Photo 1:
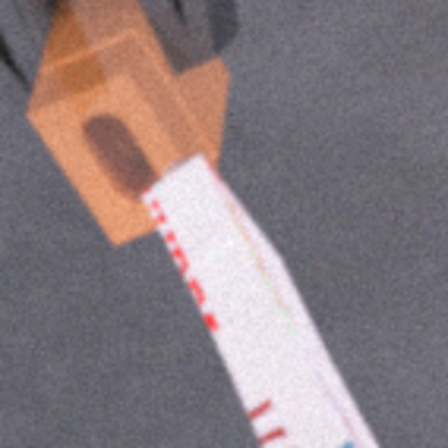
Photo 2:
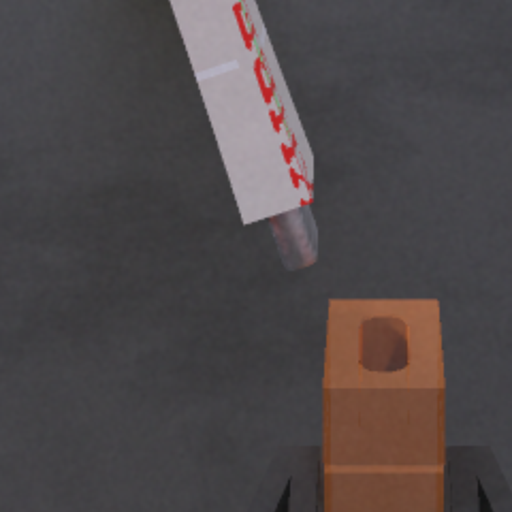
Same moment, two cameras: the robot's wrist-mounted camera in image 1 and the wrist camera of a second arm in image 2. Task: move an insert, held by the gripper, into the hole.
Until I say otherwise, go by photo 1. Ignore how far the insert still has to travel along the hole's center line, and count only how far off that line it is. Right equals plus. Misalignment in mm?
7 mm

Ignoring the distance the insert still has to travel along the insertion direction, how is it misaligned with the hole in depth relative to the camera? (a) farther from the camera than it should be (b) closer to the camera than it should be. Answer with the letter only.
b

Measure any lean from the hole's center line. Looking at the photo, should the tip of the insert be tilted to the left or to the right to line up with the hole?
To the right.

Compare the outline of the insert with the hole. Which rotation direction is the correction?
Clockwise

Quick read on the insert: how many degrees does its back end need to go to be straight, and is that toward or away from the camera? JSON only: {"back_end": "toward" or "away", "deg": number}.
{"back_end": "away", "deg": 7}

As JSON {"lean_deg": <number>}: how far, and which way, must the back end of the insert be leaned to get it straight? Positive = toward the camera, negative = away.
{"lean_deg": -7}

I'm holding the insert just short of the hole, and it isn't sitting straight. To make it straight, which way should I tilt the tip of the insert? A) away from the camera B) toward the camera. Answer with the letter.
B
